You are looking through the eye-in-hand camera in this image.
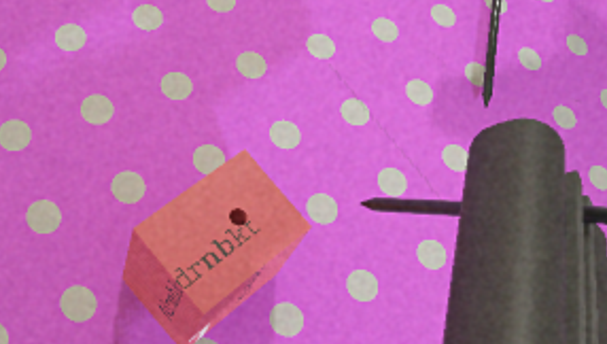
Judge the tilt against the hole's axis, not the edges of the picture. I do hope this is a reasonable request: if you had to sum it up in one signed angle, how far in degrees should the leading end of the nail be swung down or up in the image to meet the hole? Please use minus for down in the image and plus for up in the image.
-16.2°

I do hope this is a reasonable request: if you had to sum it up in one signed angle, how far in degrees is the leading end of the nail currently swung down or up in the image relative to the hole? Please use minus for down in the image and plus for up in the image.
+16.2°

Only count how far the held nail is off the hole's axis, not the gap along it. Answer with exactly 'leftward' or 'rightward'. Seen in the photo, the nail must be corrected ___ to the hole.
leftward

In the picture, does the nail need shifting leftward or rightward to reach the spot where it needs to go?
It needs shifting leftward.

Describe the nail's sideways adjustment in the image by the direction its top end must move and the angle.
Left, 29.5°
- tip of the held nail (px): [360, 203]
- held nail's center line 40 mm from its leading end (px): [569, 213]
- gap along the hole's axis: 6.6 mm
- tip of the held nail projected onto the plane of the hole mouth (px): [347, 218]
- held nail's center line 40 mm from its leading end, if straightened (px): [464, 79]
